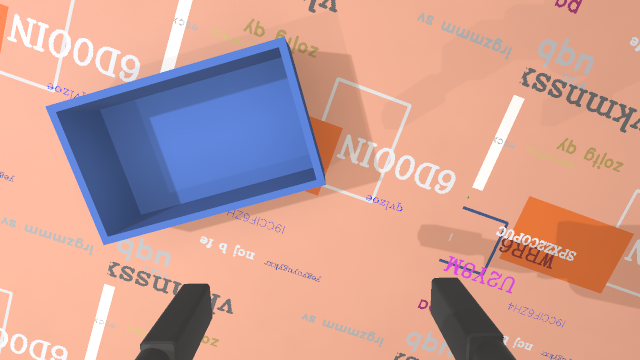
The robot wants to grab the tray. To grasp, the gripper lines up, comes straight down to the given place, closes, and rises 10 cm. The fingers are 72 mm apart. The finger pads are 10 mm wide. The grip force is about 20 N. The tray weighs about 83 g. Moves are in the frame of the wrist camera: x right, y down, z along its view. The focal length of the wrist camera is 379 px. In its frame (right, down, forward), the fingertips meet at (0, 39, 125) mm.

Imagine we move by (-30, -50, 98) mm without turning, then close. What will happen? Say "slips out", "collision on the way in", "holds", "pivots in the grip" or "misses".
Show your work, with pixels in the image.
Open fingertips: (207, 163) and (330, 160)
Their height above the table: 20 mm
Way in: clear.
The fingers overlap it by 24 mm from their tips.
Width at the pads: 5 mm
Once gripped, the pads press on it head-on.
Weight: about 83 g
Center of mass: (204, 141), 67 mm horizontally from the middle of where it's gripped
The pads can hold that.
Answer: holds
